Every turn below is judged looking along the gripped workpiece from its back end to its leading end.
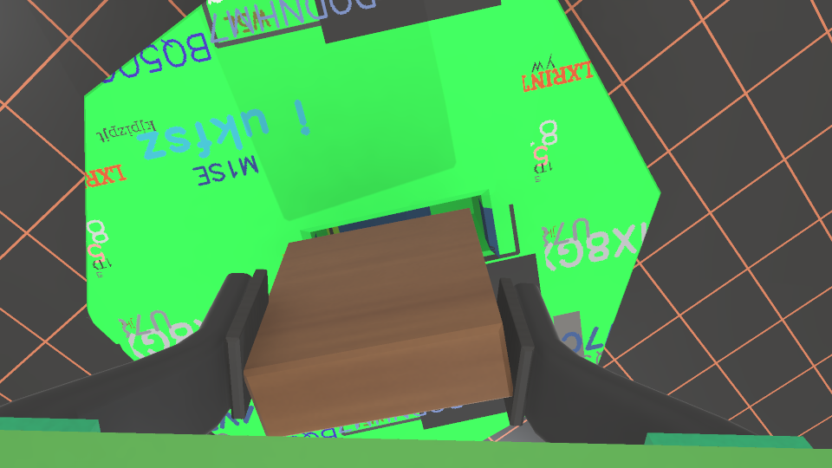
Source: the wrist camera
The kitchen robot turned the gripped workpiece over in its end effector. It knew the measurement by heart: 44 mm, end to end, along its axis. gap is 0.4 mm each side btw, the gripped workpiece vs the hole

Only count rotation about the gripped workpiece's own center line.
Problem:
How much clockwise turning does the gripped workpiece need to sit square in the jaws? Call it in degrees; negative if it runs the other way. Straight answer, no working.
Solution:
14
